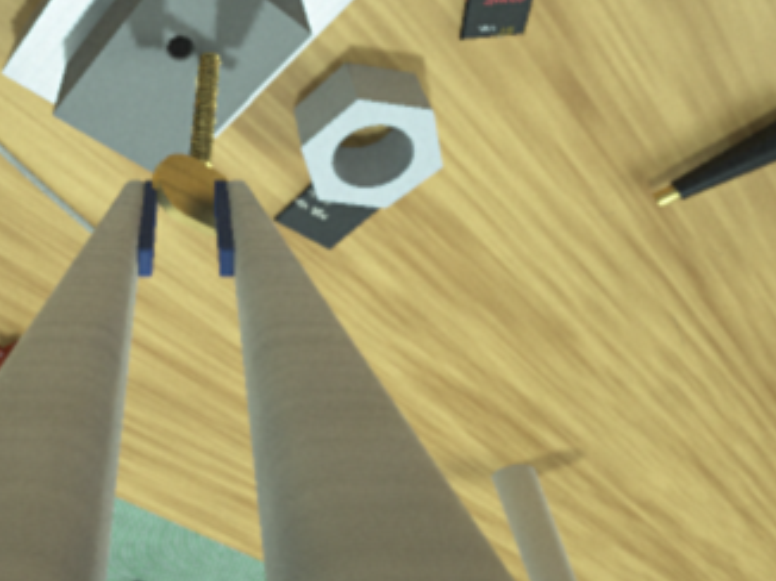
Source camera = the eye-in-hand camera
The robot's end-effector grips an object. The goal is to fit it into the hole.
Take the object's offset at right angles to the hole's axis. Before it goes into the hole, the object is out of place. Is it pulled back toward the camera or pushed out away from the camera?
Pushed out
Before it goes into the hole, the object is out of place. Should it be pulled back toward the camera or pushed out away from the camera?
Pulled back
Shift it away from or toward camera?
Toward
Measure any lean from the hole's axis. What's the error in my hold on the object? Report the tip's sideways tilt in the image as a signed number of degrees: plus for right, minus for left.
5.0°
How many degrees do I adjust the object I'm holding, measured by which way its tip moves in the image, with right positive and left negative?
-5.0°
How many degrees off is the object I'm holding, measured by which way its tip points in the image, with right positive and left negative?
5.0°
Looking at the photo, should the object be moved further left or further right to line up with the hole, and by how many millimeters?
Further left, 6.8 mm
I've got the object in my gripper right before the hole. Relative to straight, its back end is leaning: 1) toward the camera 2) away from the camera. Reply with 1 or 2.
2
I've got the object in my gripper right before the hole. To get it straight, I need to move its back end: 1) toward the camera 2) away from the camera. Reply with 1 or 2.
1
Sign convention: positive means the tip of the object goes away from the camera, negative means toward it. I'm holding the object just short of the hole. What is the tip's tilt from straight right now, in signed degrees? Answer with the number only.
-12.5
